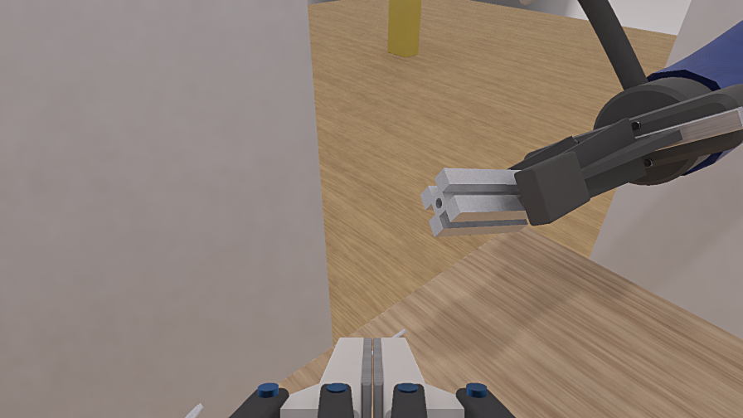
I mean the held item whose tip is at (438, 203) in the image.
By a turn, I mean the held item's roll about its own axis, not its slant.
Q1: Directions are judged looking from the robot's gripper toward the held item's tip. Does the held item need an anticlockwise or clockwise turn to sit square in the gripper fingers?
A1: anticlockwise
